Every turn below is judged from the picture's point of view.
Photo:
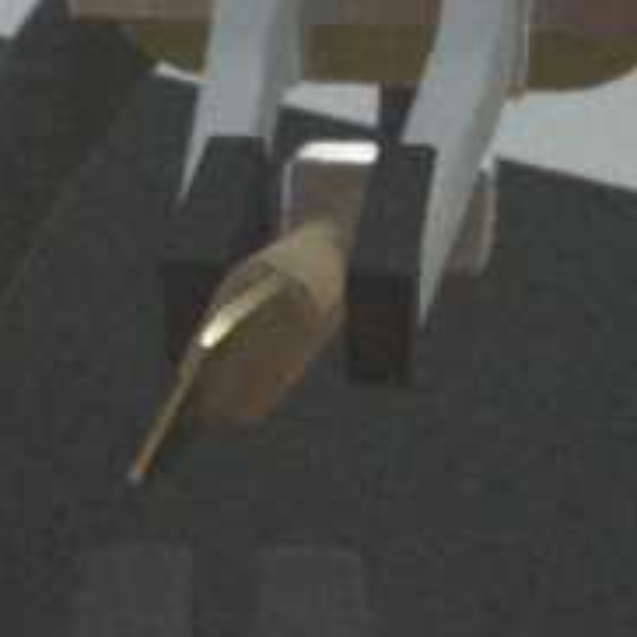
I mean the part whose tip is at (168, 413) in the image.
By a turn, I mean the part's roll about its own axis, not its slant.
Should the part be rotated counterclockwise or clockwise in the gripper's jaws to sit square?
Counterclockwise

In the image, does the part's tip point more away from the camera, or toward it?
Toward

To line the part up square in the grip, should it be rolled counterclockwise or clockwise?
Counterclockwise
